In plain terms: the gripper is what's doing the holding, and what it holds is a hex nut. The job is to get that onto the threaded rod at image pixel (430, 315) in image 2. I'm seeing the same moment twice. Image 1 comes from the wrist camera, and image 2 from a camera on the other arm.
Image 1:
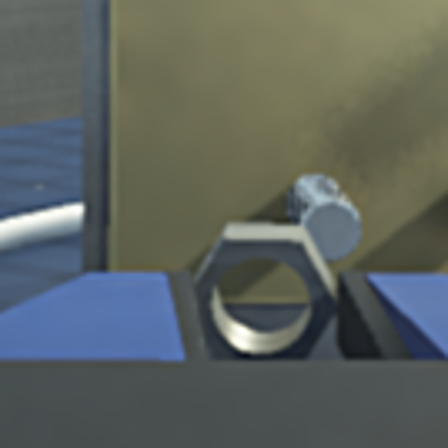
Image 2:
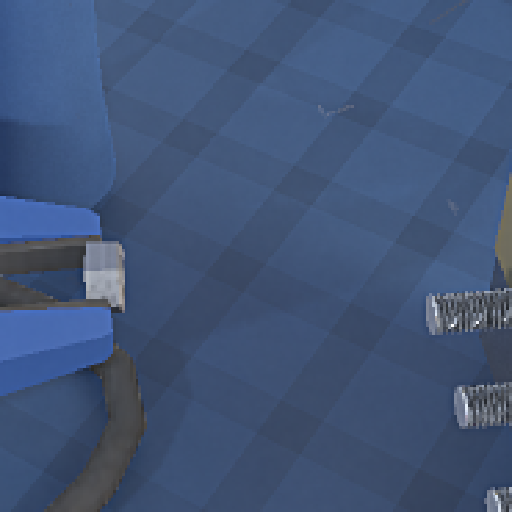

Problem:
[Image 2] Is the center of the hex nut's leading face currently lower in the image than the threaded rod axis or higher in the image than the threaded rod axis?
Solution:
Higher
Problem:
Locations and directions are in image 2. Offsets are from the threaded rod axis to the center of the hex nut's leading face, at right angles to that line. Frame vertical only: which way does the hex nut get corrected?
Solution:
Toward the bottom
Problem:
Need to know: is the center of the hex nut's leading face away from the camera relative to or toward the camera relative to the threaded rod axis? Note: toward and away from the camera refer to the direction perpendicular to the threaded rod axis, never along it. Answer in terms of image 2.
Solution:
Away
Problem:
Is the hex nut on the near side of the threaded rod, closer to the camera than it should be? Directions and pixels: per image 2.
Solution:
No
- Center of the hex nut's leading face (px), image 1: (264, 287)
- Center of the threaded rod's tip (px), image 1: (330, 230)
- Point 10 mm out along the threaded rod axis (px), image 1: (342, 250)
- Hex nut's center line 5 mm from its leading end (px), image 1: (261, 304)
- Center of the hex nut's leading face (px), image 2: (122, 277)
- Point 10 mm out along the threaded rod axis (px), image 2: (362, 321)
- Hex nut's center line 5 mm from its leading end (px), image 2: (88, 278)
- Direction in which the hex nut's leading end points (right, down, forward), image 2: [1.00, -0.04, -0.09]
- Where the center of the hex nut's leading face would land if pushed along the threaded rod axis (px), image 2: (417, 251)
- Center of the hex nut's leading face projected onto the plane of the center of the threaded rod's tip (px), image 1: (231, 194)
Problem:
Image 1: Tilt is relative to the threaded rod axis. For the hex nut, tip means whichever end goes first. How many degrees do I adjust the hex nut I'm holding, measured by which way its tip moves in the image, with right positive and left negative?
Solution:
-7°
